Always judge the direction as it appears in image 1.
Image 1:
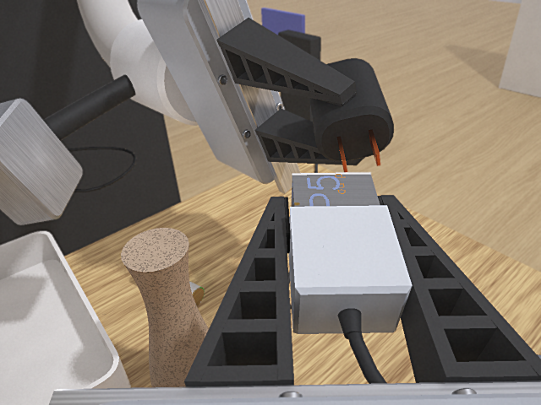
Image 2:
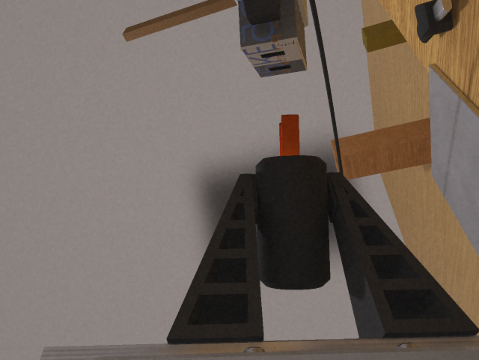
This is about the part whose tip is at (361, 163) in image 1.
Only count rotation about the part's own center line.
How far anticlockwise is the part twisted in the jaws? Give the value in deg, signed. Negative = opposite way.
-3
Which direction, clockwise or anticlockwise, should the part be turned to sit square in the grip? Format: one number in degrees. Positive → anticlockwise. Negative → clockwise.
+3
